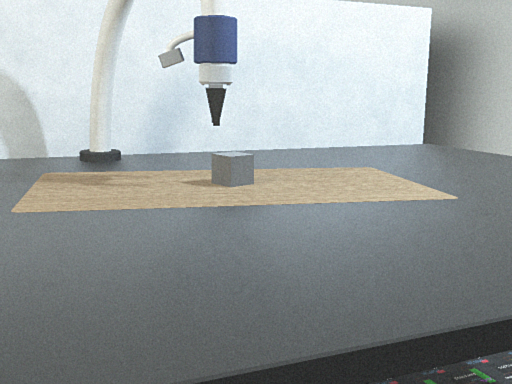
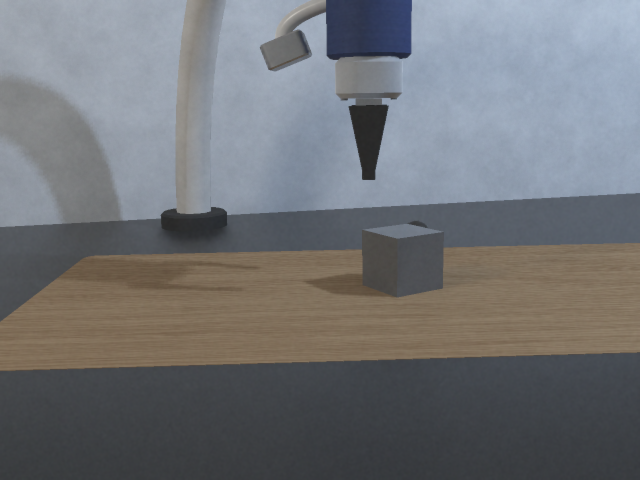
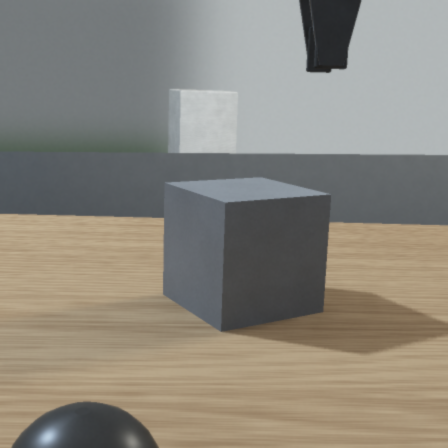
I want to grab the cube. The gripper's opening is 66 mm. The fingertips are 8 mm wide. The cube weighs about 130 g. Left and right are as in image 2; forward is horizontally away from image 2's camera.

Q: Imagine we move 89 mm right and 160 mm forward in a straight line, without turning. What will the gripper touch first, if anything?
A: Nothing
